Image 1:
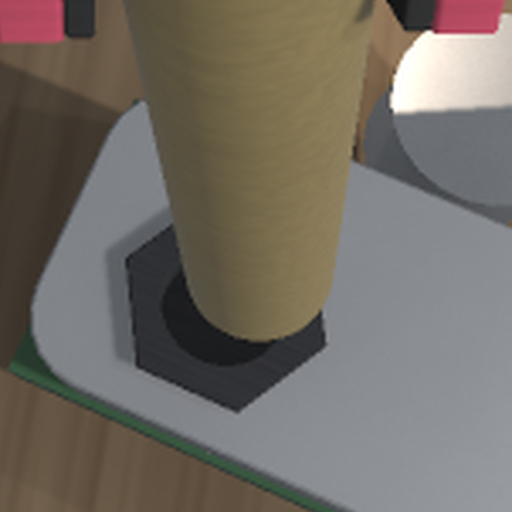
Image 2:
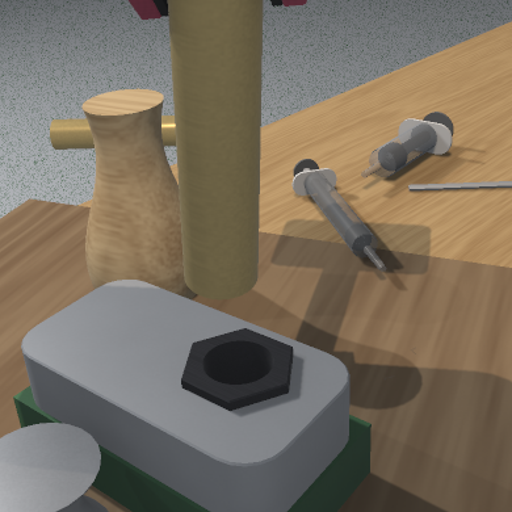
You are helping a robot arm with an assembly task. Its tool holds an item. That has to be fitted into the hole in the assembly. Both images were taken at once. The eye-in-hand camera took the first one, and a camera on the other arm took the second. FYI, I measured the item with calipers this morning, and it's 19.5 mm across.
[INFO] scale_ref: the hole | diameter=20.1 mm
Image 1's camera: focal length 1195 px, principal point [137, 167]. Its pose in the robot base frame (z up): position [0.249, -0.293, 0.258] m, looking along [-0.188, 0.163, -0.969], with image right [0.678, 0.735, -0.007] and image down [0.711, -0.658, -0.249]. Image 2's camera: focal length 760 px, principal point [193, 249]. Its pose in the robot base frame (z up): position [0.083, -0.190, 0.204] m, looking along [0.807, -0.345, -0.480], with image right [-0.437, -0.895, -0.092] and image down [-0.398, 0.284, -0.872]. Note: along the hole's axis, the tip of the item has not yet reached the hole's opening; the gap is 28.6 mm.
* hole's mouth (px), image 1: [225, 301]
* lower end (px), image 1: [259, 268]
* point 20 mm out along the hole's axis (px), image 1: [234, 280]
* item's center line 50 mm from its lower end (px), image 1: [253, 106]
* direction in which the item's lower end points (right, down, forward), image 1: [0.10, 0.38, 0.92]
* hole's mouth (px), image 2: [237, 361]
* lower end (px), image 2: [221, 274]
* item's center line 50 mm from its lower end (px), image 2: [217, 104]
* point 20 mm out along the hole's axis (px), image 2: [233, 302]
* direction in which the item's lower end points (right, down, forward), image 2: [0.04, 0.78, 0.62]
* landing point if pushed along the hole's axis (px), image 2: [228, 361]
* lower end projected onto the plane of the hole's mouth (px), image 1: [242, 299]
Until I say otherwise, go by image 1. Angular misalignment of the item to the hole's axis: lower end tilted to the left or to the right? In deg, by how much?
right, 6°
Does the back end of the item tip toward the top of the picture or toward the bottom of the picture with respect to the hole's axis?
up
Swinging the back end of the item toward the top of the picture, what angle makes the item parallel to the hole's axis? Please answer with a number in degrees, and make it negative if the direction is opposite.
-8
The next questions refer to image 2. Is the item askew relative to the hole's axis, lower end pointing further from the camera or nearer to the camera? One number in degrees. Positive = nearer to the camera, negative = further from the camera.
-10
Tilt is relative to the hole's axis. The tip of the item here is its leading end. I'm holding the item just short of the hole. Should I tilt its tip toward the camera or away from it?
Toward the camera.
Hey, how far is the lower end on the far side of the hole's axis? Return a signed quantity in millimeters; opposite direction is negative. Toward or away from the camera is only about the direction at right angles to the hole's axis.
0.5
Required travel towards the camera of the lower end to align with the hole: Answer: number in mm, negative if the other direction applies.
0.5
